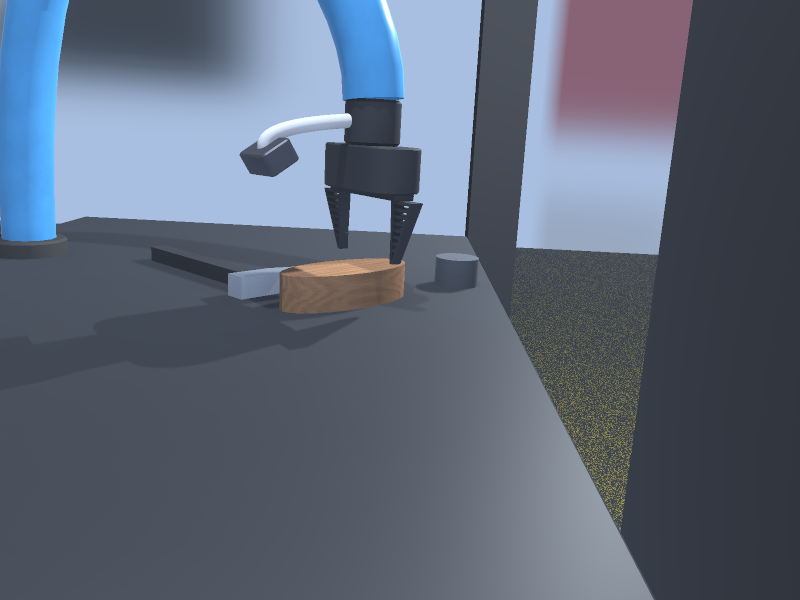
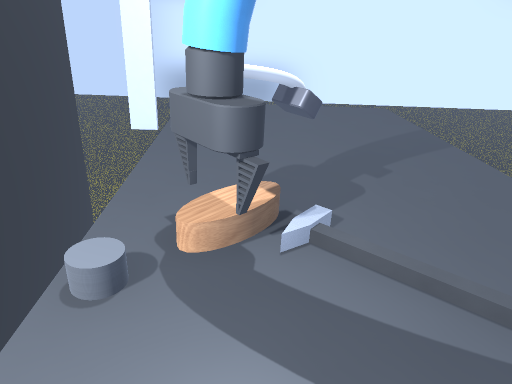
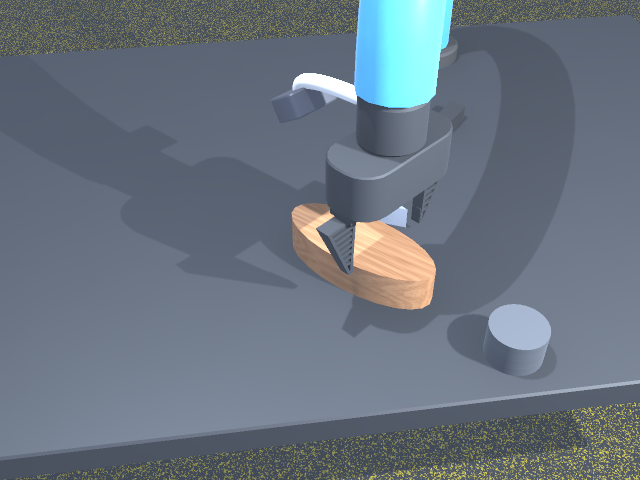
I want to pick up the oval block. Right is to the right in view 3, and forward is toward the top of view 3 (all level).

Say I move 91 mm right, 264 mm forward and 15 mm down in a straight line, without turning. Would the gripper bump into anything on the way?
No.
